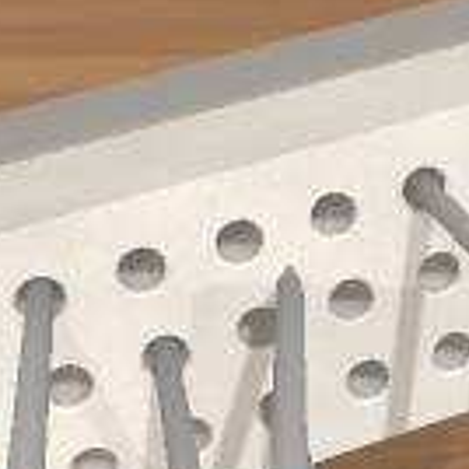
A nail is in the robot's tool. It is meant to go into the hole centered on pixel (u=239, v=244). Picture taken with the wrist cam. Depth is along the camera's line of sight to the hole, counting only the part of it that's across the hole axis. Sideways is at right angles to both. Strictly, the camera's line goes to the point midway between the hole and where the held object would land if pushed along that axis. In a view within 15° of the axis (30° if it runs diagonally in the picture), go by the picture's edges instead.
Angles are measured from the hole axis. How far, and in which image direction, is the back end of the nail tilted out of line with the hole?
12° to the left
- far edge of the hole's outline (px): (248, 263)
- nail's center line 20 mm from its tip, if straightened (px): (325, 337)
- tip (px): (289, 266)
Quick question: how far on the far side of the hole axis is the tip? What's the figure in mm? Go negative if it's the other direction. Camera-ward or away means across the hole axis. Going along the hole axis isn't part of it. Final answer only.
5.6
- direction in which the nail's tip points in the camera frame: [-0.02, -0.28, 0.96]
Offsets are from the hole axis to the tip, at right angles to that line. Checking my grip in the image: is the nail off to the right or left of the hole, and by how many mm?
Right, 5.1 mm
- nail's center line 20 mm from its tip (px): (289, 344)
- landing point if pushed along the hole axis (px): (286, 260)
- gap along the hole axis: 1.9 mm
